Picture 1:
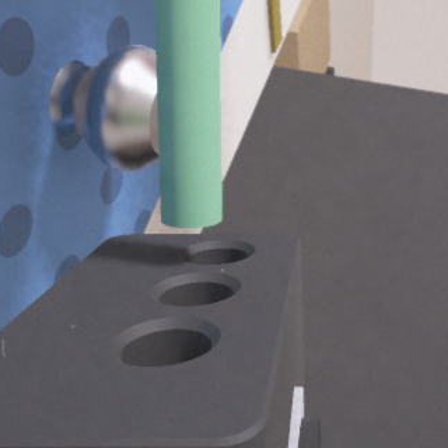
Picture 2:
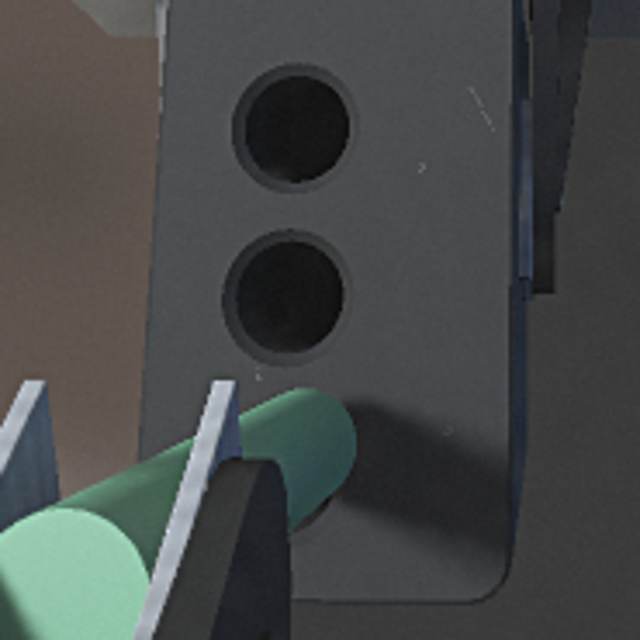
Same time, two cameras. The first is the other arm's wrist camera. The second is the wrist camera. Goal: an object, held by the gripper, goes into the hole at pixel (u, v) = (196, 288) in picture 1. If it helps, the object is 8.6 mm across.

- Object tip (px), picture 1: (191, 219)
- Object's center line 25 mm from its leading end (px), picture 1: (188, 42)
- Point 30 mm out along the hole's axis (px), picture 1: (182, 50)
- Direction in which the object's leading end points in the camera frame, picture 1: [-0.02, 0.98, 0.20]
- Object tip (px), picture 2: (303, 445)
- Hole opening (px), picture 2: (287, 297)
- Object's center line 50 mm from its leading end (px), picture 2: (111, 575)
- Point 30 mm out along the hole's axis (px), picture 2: (214, 316)
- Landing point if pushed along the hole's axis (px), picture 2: (314, 435)
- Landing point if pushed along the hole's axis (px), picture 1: (194, 259)
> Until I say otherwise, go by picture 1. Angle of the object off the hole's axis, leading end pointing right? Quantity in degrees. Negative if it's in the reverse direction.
-2.0
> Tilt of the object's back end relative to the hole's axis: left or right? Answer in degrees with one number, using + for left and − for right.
-2.0
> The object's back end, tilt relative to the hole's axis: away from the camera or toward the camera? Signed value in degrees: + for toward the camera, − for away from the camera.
0.7
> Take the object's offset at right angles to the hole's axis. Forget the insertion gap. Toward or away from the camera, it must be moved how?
Toward the camera
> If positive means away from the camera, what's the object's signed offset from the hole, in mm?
+11 mm
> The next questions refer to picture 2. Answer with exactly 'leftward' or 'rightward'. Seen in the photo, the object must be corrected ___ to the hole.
leftward
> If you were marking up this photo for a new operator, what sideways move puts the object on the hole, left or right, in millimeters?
Left, 3 mm
